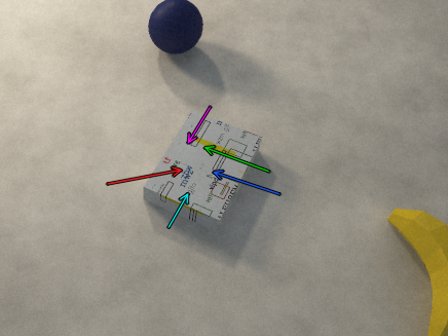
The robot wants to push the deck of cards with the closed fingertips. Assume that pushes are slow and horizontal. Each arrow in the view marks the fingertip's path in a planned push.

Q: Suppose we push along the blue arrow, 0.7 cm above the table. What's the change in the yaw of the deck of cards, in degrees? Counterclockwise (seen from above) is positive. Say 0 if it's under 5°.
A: 0
